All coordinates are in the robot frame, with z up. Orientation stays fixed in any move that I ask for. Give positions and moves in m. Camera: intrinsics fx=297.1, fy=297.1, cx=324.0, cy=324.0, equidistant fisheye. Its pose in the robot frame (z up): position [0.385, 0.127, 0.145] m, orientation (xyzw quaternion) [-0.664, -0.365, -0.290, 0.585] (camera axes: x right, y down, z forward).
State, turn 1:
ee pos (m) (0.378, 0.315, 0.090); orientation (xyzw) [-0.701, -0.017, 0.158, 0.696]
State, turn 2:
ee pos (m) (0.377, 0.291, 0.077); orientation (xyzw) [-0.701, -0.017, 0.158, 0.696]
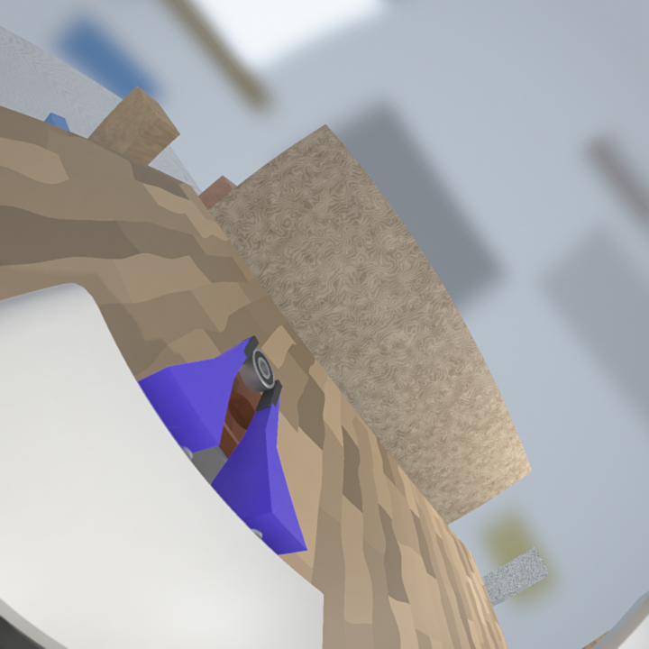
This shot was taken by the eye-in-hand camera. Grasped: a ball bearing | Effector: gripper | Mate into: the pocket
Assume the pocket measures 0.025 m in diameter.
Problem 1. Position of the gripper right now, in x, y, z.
(0.377, 0.291, 0.077)
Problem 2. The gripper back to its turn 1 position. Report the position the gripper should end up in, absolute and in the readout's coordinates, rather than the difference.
(0.378, 0.315, 0.090)
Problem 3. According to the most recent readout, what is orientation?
[-0.701, -0.017, 0.158, 0.696]
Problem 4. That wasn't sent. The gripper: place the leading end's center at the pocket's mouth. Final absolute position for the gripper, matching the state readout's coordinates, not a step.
(0.392, 0.280, 0.065)
